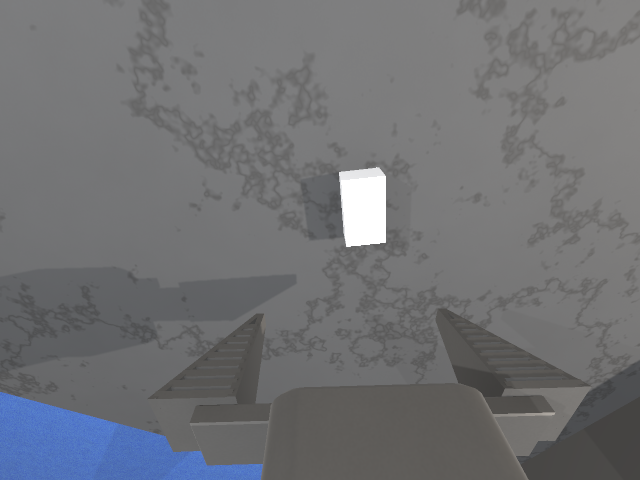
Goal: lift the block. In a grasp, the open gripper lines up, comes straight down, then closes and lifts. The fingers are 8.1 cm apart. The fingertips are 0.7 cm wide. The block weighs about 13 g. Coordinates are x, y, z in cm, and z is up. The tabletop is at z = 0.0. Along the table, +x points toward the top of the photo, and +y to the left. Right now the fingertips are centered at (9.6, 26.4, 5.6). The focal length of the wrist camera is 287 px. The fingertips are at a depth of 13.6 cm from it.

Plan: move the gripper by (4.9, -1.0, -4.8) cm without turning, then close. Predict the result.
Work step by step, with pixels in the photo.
Open fingertips: (289, 186) and (439, 182)
Their height above the table: 0.8 cm
Way in: clear.
The fingers overlap it by 0.9 cm from their tips.
Width at the pads: 2.2 cm
Once gripped, the pads press on it head-on.
Weight: about 13 g
Center of mass: (362, 207), 1.3 cm horizontally from the middle of where it's gripped
The pads can hold that.
Answer: It's held firmly, and lifts cleanly.

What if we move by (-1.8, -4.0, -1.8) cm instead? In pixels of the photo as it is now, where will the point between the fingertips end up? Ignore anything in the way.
(417, 317)

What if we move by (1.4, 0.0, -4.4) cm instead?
(343, 244)
